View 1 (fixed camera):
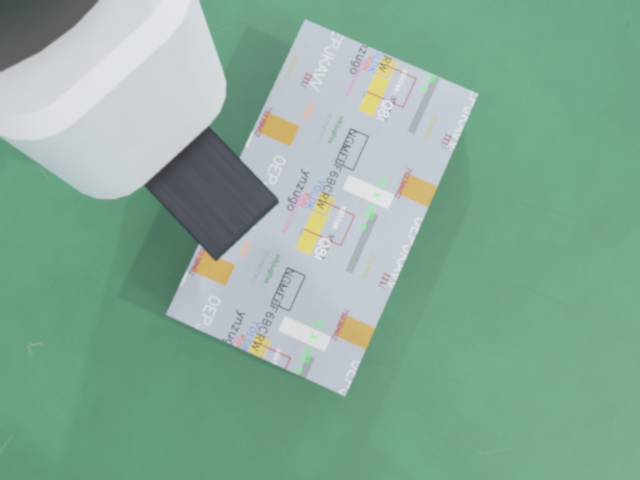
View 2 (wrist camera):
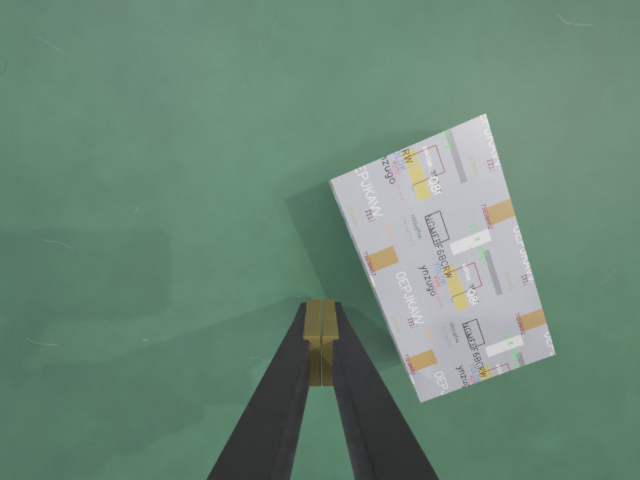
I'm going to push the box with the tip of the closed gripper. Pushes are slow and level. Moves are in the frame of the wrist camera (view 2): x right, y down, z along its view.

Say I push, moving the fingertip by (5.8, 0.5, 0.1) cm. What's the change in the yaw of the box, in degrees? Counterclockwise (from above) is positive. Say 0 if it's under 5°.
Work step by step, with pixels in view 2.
The push goes from (320, 319) to (438, 328).
In view 2, it goes mostly right.
The center of mass is at (434, 262).
The push's line passes below the center of mass.
Pushing right, below the center of mass, turns it counterclockwise.
Answer: 31

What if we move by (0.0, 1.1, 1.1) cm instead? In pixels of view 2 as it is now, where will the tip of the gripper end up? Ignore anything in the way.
(320, 334)

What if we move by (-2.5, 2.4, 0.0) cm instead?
(270, 367)

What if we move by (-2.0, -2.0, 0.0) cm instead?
(279, 277)
